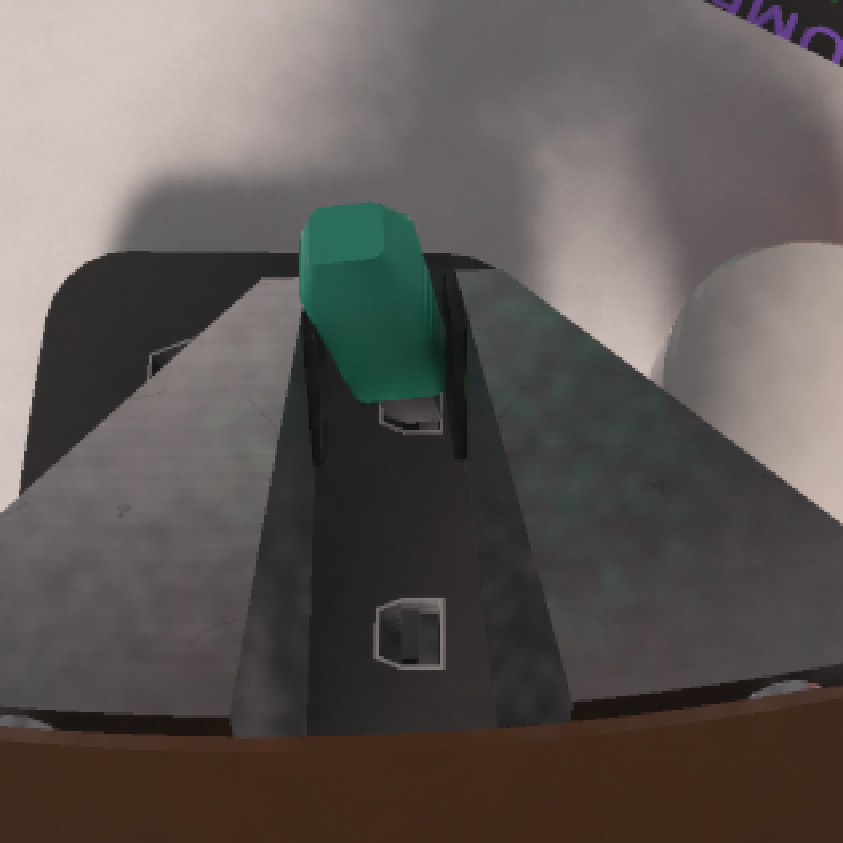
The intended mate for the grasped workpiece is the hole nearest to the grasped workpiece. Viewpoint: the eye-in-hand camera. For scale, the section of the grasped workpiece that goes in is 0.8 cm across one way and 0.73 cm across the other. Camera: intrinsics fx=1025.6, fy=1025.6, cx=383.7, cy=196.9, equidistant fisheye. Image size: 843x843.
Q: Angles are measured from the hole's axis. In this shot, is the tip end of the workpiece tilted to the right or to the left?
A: It's tilted to the right.
